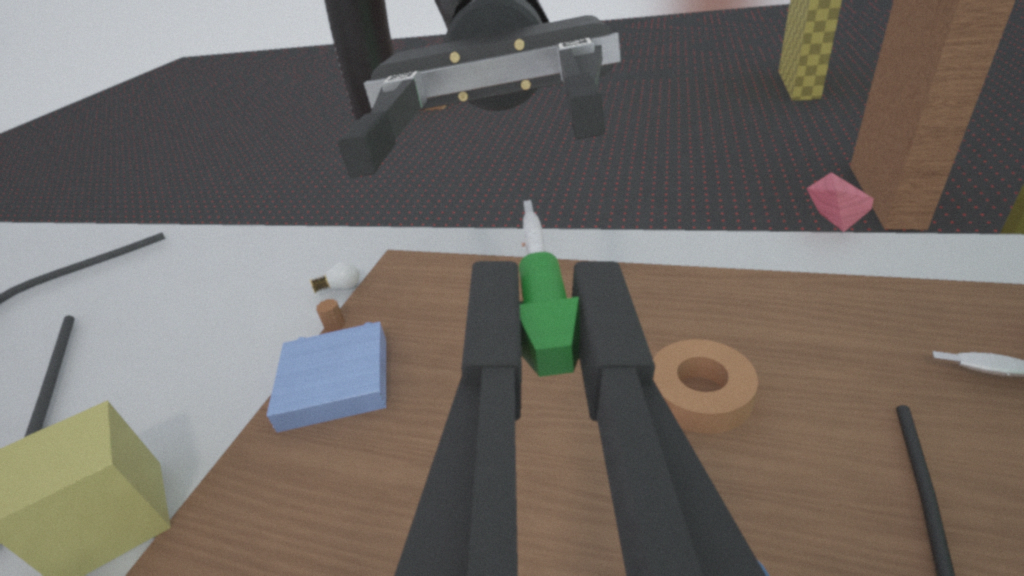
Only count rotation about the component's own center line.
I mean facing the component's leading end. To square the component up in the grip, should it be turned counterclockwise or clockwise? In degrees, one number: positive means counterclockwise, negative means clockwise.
+8
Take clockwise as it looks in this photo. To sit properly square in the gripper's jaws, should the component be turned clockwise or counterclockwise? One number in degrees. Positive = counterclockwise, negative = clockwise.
-8
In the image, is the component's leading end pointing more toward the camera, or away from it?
Away
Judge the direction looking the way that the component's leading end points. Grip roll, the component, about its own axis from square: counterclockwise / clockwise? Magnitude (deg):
8 degrees counterclockwise
